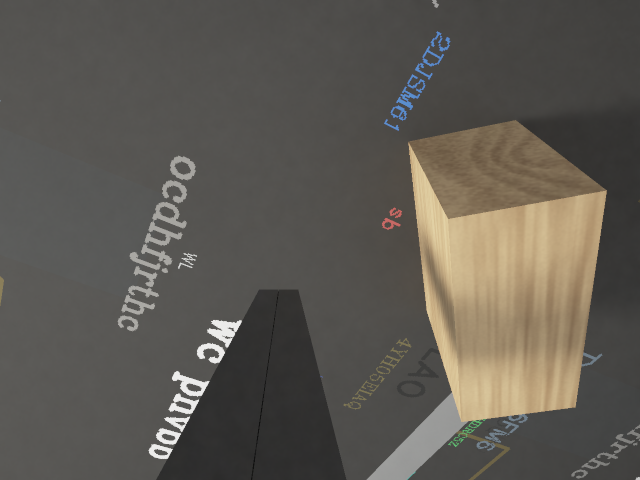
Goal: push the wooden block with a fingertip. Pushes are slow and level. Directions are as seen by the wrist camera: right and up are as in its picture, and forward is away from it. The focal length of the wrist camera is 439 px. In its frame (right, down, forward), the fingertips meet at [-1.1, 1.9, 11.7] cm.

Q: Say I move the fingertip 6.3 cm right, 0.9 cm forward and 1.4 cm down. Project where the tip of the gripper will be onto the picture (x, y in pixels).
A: [503, 353]

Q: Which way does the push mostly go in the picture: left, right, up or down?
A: right

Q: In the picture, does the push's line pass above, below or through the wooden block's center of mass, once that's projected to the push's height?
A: Below it

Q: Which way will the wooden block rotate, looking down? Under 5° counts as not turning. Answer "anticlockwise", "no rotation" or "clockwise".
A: anticlockwise
